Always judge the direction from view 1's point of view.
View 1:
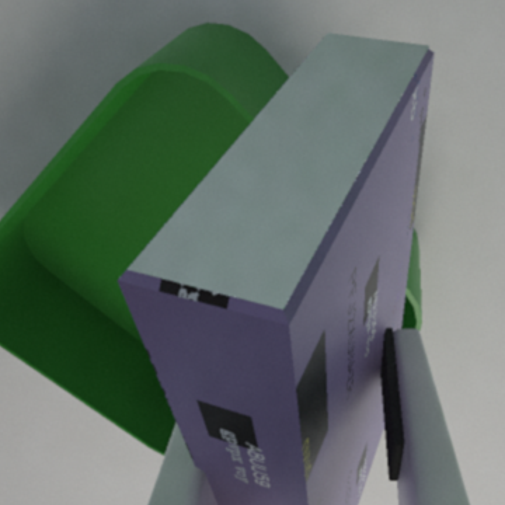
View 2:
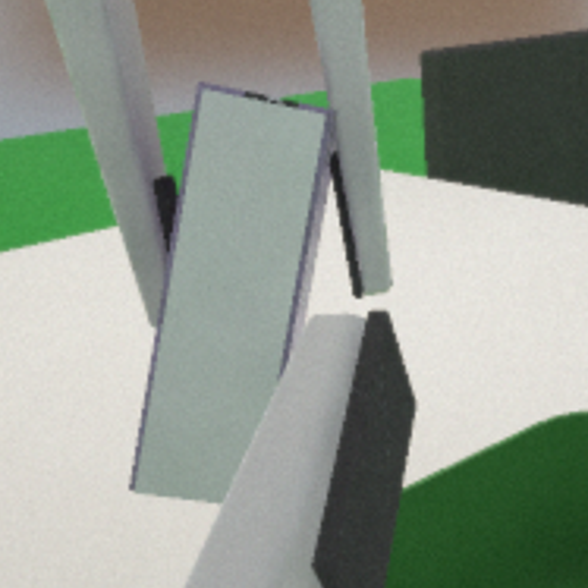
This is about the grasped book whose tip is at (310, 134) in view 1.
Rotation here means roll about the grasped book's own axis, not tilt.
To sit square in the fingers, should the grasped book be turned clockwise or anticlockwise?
Anticlockwise
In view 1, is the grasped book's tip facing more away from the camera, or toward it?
Toward
